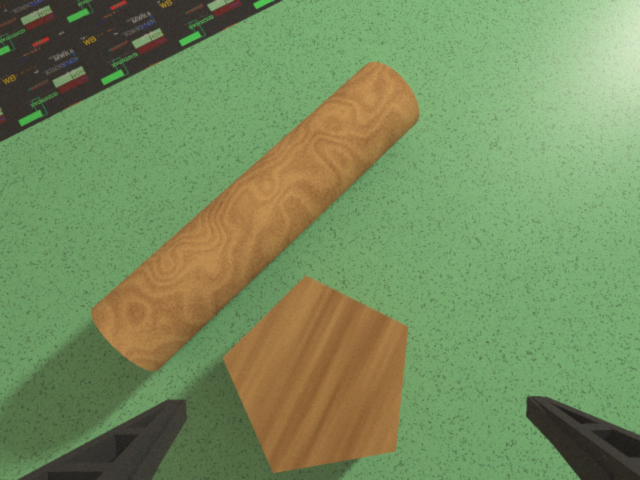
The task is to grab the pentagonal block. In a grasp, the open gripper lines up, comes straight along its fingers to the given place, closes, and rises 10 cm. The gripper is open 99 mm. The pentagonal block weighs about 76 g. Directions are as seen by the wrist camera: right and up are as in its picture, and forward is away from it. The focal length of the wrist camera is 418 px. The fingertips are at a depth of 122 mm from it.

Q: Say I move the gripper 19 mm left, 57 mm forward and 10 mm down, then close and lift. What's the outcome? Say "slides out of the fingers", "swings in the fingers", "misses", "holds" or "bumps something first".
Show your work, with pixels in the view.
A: Open fingertips: [184, 378] and [416, 376]
Their height above the table: 20 mm
Way in: clear.
The fingers overlap it by 15 mm from their tips.
Width at the pads: 69 mm
Once gripped, the pads press on it about 20° from head-on.
Weight: about 76 g
Center of mass: [321, 371]
The pads can hold that.
Answer: holds

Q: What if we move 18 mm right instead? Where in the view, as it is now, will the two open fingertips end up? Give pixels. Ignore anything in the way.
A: [247, 408] and [585, 405]

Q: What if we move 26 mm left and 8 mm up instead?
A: [96, 380] and [435, 377]

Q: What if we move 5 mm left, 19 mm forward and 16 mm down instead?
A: [188, 434] and [482, 432]

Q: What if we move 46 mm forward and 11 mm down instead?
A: [223, 390] and [469, 387]

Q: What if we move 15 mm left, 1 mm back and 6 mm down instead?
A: [132, 433] and [474, 430]

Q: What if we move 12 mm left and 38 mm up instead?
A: [144, 280] and [484, 277]
